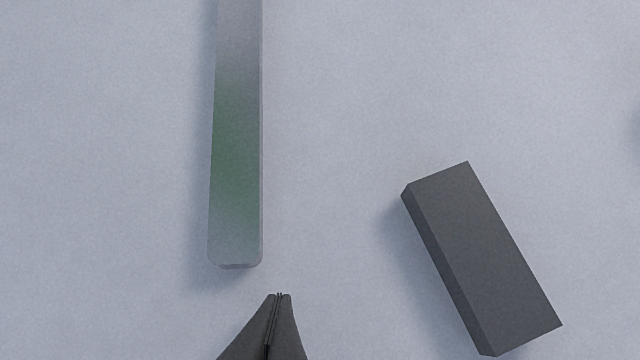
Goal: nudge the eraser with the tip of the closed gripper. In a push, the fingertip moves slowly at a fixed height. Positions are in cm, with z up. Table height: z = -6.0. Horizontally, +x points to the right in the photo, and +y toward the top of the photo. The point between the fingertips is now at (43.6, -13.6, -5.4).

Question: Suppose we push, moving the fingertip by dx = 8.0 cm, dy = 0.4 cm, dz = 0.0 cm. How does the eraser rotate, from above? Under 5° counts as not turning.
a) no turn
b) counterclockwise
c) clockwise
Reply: b

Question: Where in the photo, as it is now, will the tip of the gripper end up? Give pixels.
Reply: (537, 295)

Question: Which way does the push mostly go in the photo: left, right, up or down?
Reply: right

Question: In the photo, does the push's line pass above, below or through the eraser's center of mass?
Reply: Below it

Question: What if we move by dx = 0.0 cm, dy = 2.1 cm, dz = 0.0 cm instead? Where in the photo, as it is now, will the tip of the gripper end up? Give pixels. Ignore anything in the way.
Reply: (282, 242)

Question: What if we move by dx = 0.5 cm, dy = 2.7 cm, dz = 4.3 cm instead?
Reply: (293, 175)

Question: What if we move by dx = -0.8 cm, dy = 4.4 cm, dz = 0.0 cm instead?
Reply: (260, 173)

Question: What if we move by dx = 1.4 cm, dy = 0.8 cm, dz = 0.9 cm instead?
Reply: (327, 276)
